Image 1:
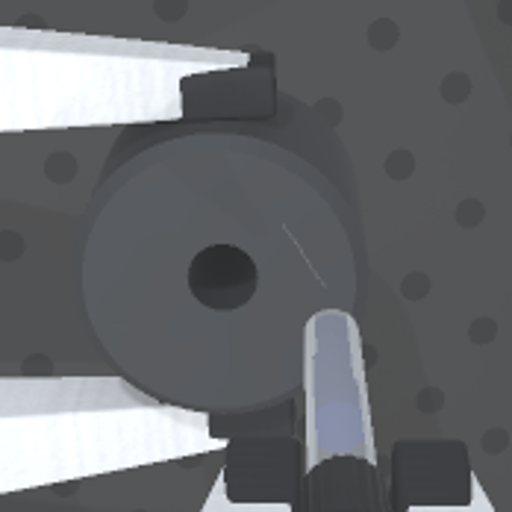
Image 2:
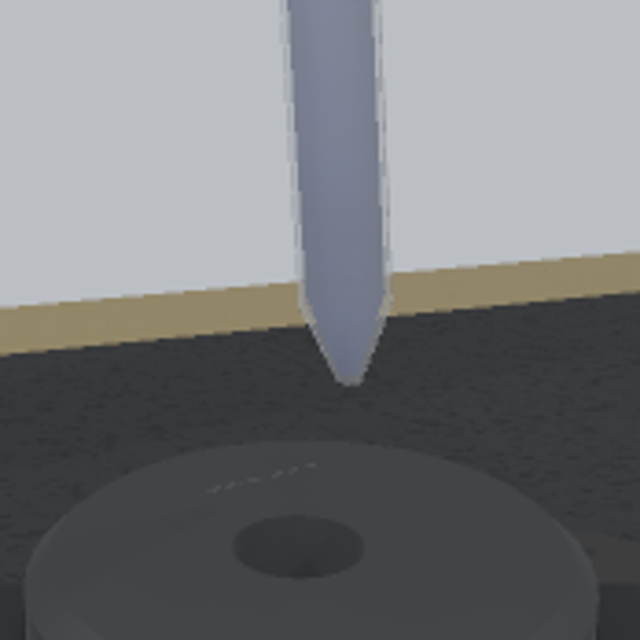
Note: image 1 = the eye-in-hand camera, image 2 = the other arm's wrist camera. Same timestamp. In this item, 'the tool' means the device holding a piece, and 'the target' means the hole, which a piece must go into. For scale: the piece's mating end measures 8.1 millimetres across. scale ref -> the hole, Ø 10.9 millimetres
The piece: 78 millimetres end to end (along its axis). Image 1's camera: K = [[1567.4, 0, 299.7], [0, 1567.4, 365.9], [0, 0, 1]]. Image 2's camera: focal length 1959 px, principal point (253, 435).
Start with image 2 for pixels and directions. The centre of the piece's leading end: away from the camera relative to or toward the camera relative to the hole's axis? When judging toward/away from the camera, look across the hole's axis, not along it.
Away
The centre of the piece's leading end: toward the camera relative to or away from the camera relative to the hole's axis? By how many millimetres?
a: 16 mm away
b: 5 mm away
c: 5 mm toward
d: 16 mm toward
a
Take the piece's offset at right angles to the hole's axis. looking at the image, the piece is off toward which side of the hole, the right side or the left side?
the right side
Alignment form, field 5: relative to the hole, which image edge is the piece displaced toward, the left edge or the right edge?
Right edge
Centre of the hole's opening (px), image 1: (222, 277)
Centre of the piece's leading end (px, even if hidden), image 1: (330, 319)
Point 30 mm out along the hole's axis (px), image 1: (212, 354)
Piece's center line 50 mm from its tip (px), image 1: (340, 448)
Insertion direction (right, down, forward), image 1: [0.00, -0.40, 0.92]
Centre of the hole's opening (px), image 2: (298, 546)
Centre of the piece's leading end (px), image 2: (349, 380)
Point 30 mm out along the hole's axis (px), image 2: (302, 190)
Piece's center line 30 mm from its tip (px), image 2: (331, 37)
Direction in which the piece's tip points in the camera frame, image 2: [0.07, 0.91, 0.41]
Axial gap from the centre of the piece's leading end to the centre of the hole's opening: 8 mm
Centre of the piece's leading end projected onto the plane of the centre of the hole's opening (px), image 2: (348, 460)
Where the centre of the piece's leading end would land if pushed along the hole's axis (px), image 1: (329, 301)
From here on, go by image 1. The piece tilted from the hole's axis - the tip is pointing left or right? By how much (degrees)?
Left, 0.3 degrees
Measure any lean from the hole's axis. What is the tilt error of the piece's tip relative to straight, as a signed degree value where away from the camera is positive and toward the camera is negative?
+4.0°
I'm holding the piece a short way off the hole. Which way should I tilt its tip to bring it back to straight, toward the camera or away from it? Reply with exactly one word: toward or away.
toward
